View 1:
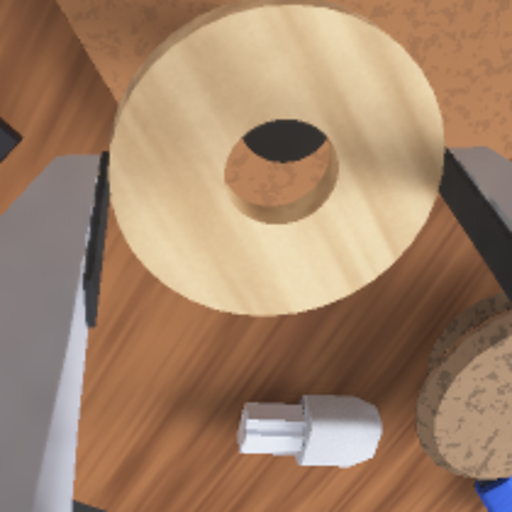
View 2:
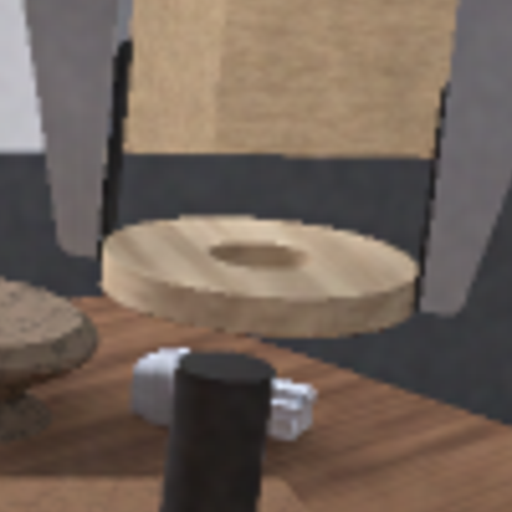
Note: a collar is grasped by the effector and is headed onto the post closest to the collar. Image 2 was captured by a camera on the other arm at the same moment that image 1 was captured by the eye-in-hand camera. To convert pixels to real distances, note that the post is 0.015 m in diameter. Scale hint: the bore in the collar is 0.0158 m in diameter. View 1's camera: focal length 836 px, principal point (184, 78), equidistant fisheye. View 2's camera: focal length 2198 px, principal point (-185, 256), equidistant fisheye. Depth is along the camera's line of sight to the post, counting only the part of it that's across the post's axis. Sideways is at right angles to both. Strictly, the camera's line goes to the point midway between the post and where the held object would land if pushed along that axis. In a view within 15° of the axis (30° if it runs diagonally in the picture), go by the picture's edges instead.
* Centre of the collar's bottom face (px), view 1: (275, 156)
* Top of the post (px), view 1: (286, 118)
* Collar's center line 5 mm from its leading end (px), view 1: (281, 171)
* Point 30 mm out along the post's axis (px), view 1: (322, 209)
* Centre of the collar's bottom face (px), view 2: (257, 292)
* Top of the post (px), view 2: (226, 365)
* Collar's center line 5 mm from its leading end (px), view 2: (260, 260)
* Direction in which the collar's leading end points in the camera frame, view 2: [-0.03, 0.97, 0.25]
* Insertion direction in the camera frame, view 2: [-0.06, 0.96, 0.26]
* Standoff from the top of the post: 11.5 mm
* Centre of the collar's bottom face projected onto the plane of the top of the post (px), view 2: (249, 366)
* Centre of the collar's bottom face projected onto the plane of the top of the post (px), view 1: (265, 125)
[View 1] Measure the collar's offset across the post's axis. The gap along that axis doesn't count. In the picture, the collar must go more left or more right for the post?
More right
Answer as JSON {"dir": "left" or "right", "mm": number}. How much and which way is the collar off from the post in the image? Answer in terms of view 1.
{"dir": "left", "mm": 3.5}
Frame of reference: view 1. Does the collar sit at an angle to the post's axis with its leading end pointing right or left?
Left
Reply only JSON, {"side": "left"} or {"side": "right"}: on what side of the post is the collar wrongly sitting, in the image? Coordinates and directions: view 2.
{"side": "right"}
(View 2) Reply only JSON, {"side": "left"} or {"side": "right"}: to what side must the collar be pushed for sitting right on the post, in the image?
{"side": "left"}
